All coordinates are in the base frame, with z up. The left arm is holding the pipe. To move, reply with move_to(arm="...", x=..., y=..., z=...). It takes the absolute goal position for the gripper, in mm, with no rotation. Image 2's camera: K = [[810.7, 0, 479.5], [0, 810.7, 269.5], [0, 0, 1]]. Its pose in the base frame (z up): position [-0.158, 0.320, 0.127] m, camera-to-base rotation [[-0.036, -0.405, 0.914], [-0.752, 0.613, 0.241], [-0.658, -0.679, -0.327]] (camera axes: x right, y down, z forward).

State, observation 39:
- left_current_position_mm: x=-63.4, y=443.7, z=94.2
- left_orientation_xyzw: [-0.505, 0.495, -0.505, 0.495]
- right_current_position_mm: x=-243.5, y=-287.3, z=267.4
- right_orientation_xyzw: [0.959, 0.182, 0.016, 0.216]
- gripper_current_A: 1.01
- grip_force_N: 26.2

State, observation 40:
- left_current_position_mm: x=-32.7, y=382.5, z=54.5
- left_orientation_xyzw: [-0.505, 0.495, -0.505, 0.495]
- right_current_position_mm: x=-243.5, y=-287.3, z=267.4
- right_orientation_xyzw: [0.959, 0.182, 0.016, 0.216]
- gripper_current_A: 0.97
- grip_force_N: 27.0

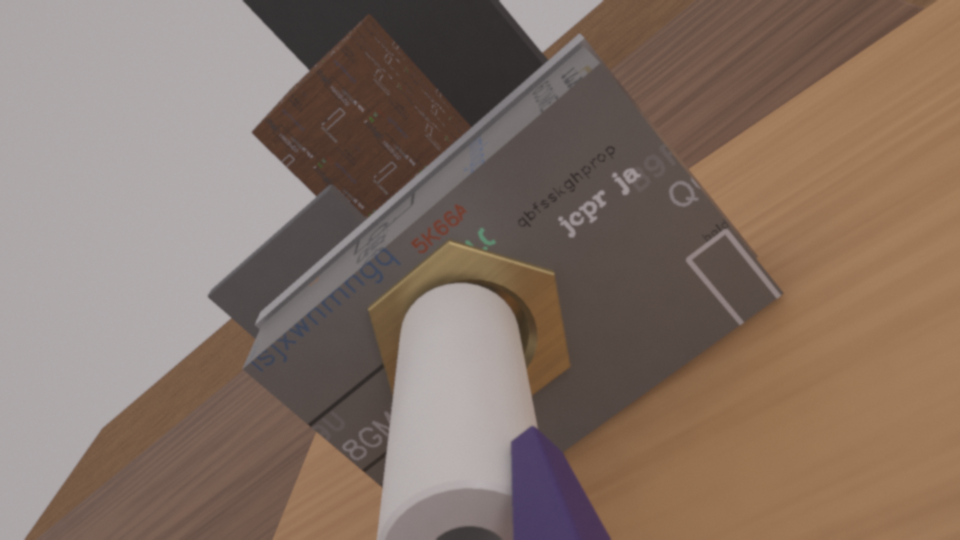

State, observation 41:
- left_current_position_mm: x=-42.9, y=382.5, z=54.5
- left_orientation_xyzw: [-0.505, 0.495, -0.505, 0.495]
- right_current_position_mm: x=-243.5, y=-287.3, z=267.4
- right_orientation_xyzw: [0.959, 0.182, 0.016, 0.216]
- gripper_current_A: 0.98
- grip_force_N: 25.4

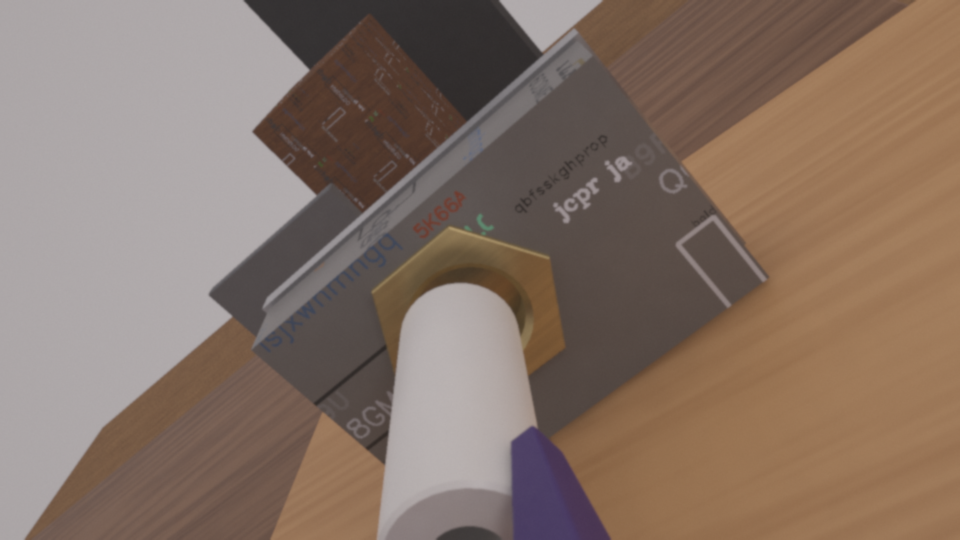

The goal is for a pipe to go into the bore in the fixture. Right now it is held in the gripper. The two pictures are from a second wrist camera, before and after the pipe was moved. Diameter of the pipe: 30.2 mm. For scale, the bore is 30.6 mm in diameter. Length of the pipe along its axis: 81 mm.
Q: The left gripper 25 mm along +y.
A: move_to(arm="left", x=-42.9, y=407.5, z=54.5)
